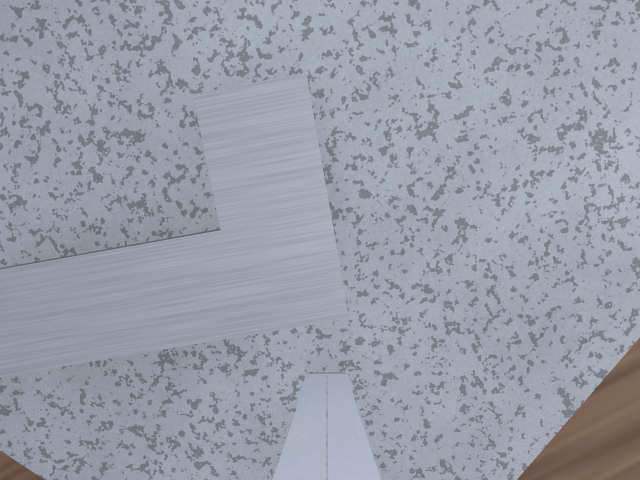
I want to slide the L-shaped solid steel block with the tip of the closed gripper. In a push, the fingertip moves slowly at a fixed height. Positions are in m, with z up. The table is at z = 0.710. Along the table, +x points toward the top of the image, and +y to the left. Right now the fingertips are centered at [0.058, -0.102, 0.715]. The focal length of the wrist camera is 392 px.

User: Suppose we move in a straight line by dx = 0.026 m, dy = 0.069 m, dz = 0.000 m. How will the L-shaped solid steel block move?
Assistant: It slides, and turns clockwise by about 20° (seen from above).
